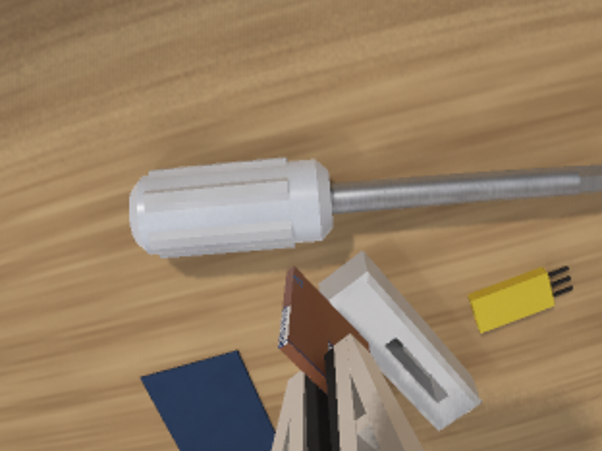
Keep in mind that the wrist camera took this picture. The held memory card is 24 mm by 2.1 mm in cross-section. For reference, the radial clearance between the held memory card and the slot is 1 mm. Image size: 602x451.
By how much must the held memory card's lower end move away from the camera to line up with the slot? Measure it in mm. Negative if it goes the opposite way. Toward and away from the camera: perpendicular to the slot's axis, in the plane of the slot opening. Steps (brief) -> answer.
Leading end at [328, 307], slot at [417, 372]
Gap along the axis ≈ 29.9 mm
Pushed straight in, it lands at [324, 252]
Its miss has a component of 136.9 px nearer to the camera
Scale that way ≈ 3.31 px/mm
Offset = 136.9 / 3.31 = 41.4 mm
Final answer: 41.4
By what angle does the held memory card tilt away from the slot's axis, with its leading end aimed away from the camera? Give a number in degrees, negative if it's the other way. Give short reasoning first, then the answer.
If it were straight, the held memory card would be seen about 28° from end-on
It's seen about 26° from end-on
Its rear end leans 28 - 26 = 2° nearer to the camera, so its leading end points further from the camera
Final answer: 2
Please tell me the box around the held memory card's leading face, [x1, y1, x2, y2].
[286, 265, 368, 347]
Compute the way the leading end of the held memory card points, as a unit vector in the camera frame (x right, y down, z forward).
[0.03, -0.35, 0.94]
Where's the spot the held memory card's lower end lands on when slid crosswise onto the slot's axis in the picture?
[436, 439]
